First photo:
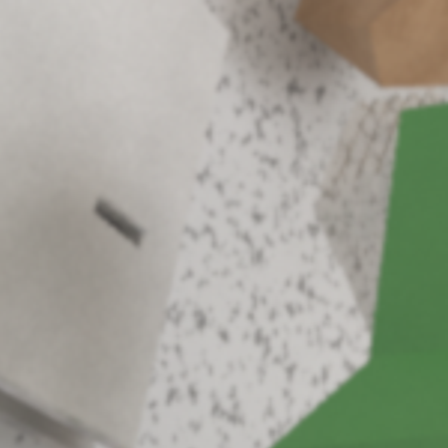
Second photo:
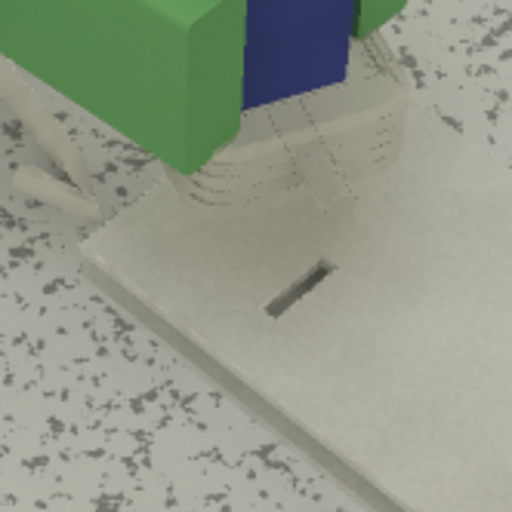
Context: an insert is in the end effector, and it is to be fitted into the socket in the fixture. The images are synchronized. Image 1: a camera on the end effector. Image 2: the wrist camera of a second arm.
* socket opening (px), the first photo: (121,222)
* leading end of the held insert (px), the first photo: (326,230)
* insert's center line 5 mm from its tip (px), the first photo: (364,225)
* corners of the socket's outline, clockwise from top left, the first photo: (100,195), (145,233), (141,248), (96,211)
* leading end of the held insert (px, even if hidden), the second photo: (265,159)
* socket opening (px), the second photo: (299,286)
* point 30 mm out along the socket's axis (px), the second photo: (313,121)
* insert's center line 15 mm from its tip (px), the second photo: (271,67)
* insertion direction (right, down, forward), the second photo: [-0.06, 0.56, 0.83]
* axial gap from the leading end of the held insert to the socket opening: 25.6 mm
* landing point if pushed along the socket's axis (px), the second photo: (256,299)
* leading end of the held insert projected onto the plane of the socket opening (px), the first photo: (137,256)

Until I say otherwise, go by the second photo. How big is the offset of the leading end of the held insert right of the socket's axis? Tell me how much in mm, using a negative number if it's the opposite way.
-4.9

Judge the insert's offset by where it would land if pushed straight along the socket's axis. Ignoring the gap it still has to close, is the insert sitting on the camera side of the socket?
Yes

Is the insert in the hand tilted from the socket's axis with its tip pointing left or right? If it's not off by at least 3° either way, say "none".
none

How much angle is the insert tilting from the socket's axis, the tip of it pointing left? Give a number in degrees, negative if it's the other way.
0.0

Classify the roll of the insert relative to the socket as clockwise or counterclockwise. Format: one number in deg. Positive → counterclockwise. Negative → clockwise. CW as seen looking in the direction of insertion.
-23.6

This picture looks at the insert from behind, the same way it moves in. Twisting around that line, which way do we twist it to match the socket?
Counterclockwise.
